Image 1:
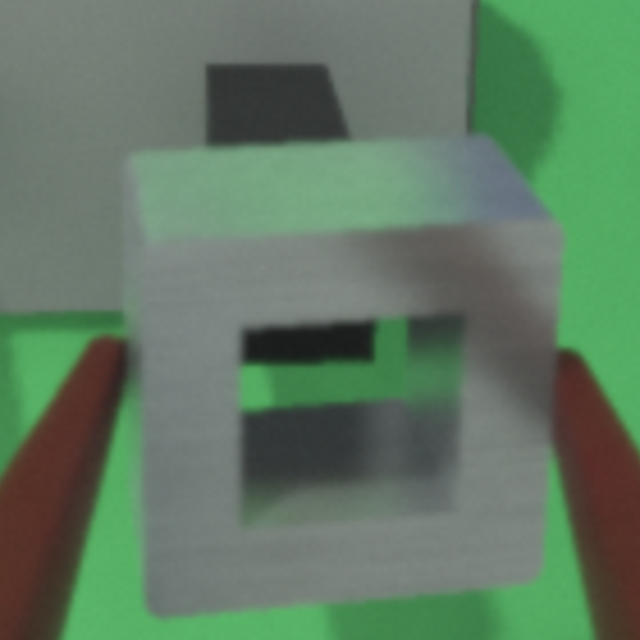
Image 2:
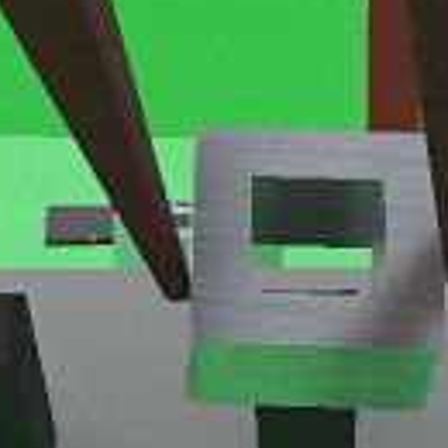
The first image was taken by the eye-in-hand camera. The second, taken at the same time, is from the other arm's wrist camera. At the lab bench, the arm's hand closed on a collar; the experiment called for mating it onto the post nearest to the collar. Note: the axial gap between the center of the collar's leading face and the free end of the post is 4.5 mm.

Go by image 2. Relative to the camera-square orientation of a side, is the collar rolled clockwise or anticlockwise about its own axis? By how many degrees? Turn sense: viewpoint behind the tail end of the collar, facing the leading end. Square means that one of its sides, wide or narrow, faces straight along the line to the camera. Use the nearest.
8 degrees anticlockwise
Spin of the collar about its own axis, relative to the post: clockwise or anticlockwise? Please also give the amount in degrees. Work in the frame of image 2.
0 degrees
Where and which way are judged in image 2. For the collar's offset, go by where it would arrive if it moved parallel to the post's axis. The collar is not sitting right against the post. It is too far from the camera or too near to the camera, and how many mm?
Too far from the camera, by 1.3 mm.
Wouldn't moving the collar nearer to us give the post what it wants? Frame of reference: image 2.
Yes
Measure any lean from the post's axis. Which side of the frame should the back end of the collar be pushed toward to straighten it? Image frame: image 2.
Left
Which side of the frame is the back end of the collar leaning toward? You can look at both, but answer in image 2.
Right
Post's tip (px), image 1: [302, 303]
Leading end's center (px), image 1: [310, 315]
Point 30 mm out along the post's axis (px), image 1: [345, 523]
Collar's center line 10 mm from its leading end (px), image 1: [335, 380]
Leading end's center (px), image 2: [307, 301]
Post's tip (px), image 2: [305, 329]
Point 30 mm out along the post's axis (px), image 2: [304, 199]
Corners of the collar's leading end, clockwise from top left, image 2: [191, 196], [423, 204], [428, 412], [185, 403]
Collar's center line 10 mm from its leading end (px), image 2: [314, 260]
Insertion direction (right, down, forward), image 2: [0.09, 0.44, 0.89]
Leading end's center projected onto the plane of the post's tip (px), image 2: [307, 320]
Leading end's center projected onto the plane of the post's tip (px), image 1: [304, 288]
